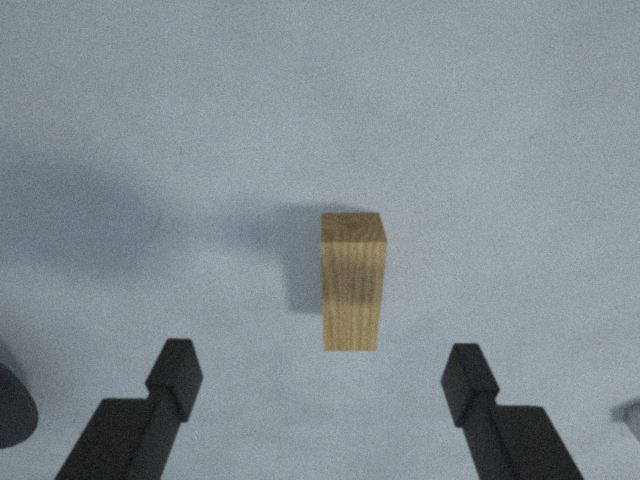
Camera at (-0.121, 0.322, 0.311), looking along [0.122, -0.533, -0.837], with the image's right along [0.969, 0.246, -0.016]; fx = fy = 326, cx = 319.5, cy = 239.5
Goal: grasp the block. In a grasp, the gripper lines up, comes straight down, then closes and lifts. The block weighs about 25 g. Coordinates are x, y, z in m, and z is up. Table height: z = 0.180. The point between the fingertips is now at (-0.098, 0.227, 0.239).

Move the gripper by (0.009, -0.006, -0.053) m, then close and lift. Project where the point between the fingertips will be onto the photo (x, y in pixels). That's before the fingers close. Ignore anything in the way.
(337, 280)

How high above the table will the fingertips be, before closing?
0.006 m

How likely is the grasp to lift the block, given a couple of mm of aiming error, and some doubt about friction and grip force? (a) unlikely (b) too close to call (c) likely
c

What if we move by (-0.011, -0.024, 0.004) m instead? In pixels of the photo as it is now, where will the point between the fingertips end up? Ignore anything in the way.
(276, 404)

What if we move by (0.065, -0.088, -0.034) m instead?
(390, 419)
